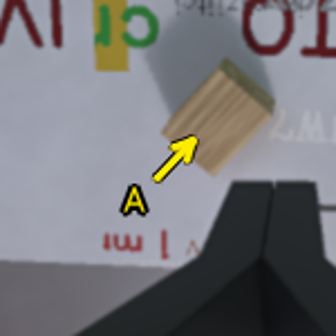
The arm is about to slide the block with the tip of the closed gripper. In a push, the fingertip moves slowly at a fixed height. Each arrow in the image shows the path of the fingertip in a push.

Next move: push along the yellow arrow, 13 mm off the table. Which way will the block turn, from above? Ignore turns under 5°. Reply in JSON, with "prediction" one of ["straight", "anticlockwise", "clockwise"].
{"prediction": "straight"}
